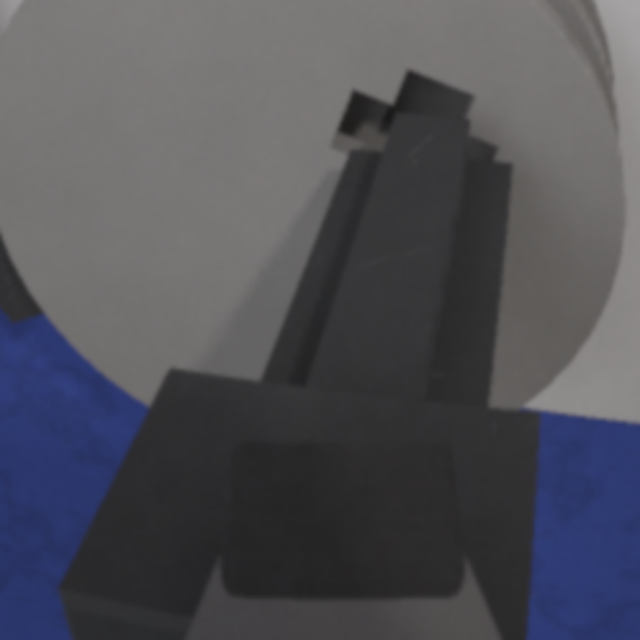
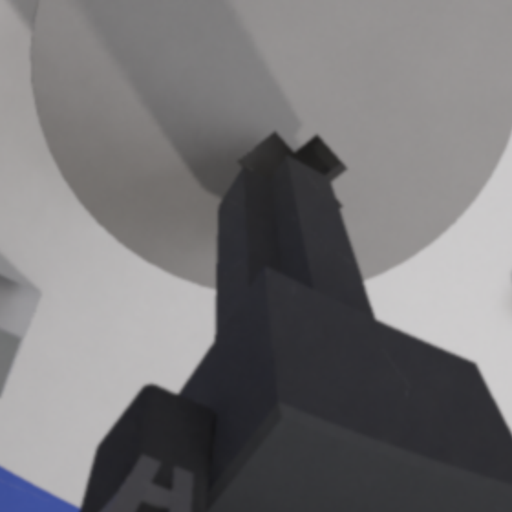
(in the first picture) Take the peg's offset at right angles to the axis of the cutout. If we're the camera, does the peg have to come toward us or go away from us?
toward us
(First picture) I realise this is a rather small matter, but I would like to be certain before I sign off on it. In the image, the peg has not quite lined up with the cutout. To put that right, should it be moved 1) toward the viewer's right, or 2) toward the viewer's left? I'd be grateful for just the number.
2
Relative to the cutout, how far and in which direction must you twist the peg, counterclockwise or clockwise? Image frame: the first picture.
Twist it 19° clockwise.
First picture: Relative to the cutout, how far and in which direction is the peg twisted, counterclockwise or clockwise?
It's twisted 19° counterclockwise.
